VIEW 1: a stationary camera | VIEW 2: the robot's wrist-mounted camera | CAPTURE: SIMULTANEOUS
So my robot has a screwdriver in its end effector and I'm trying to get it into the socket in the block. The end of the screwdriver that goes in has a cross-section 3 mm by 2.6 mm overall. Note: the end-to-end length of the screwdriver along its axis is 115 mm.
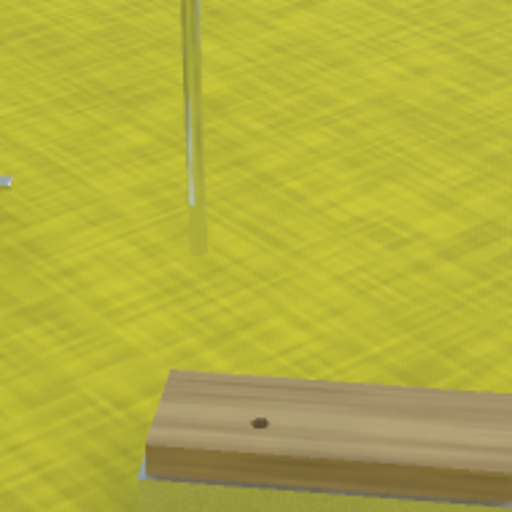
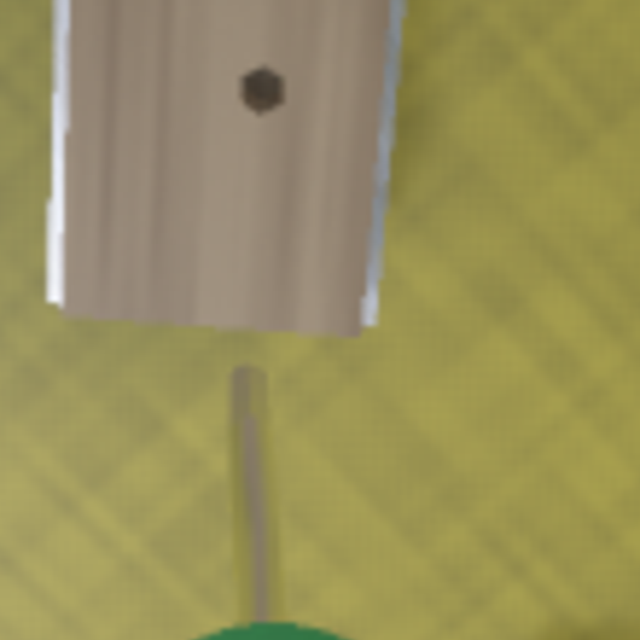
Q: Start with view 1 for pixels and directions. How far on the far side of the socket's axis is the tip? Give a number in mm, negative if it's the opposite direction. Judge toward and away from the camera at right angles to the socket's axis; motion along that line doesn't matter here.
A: +1.7

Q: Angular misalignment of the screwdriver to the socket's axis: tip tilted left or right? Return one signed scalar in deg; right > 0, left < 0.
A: 0

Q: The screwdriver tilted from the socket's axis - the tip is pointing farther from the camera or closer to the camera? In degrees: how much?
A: farther, 2°

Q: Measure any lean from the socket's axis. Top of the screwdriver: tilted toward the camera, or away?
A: Toward

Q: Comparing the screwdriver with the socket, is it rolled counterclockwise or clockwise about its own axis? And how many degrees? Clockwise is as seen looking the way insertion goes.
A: Hard to tell from this view: probably between 19° clockwise and 16° counterclockwise. A closer look or another angle would help.

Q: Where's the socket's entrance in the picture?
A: (260, 422)

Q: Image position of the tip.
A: (198, 252)

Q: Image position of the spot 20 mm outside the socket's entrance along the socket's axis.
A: (259, 326)

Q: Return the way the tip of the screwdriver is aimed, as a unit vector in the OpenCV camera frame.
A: [0.00, 0.84, 0.54]

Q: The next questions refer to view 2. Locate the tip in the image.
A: (247, 382)

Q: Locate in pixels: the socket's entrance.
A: (262, 90)

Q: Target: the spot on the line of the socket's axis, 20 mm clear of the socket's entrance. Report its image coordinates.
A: (259, 173)

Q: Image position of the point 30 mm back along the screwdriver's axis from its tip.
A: (258, 564)

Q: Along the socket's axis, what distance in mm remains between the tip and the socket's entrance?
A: 33.6 mm

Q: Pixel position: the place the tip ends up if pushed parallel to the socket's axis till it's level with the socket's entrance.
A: (253, 222)

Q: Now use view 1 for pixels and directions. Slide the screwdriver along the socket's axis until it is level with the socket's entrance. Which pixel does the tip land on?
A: (203, 418)

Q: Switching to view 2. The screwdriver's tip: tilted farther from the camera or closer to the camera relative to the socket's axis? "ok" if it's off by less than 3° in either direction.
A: ok

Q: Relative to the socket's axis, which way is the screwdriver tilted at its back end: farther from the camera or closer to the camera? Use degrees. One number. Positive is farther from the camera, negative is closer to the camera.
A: 0

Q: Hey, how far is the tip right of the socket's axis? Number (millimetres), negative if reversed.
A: -0.3
